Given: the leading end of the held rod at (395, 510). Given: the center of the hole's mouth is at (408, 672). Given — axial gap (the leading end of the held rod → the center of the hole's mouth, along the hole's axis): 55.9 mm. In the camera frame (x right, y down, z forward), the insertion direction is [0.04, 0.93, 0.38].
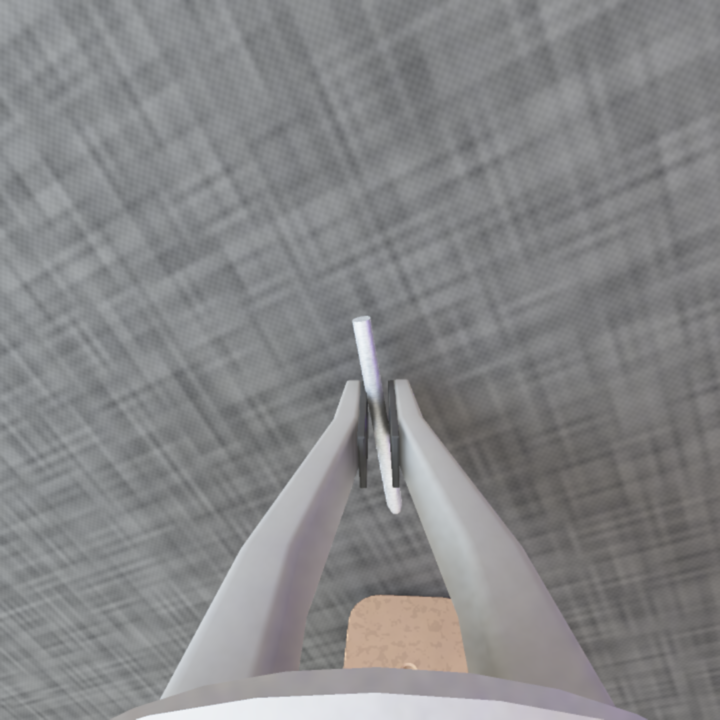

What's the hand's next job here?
Tilt the held rod's rear end 8 deg right, pivoting on its tip. Move the held rod 4 mm right and 12 mm to the near side. Then push it straight in.
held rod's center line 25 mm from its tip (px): (383, 441)
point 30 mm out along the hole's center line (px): (409, 607)
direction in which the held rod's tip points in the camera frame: [0.17, 0.91, 0.37]
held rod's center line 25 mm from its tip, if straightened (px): (395, 440)
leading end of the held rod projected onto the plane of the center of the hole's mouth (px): (397, 634)
